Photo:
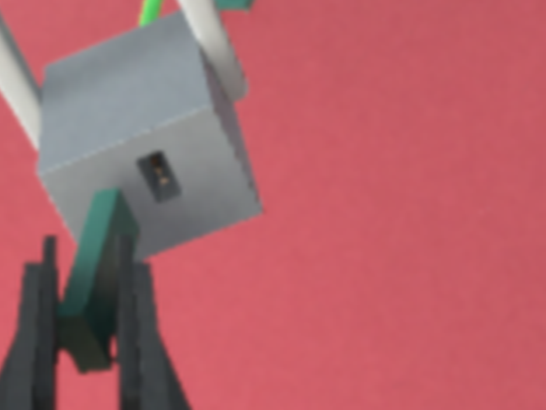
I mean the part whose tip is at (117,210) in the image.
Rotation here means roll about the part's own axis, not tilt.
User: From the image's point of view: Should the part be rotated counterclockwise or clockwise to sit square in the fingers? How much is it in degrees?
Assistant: 24° clockwise
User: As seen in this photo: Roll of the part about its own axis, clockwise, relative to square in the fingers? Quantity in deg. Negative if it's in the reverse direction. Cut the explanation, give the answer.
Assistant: -24
